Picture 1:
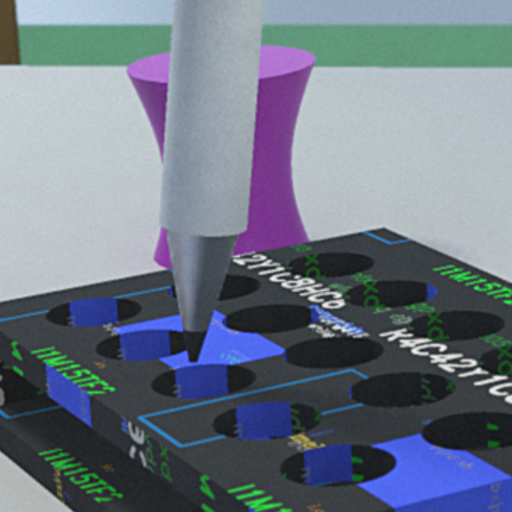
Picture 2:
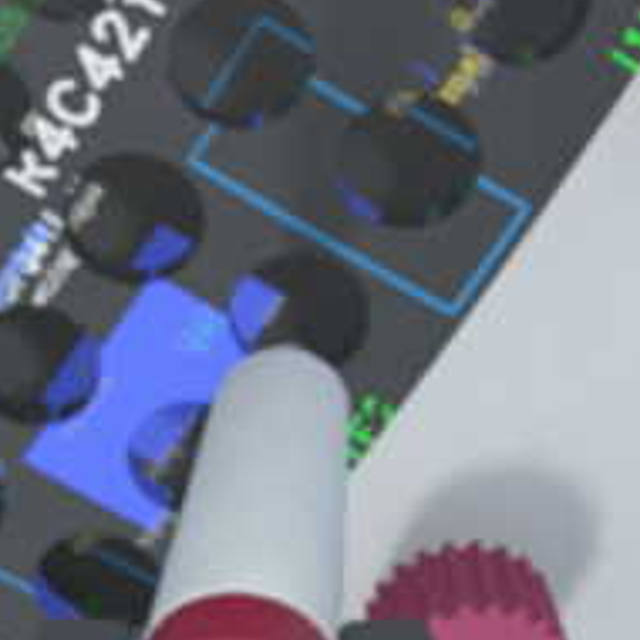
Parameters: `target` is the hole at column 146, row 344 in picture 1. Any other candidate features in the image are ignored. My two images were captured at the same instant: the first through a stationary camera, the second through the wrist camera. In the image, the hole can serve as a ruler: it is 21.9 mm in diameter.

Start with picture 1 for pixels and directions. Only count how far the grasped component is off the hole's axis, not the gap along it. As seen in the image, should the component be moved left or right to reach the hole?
Left
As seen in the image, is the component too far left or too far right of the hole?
Too far right
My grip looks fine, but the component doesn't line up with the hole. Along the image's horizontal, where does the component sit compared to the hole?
To the right of it.
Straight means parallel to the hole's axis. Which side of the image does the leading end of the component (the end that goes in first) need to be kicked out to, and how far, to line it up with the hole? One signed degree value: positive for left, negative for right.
-8°
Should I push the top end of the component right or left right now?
Left
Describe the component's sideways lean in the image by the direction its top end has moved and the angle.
Right, 8°
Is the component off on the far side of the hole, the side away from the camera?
No
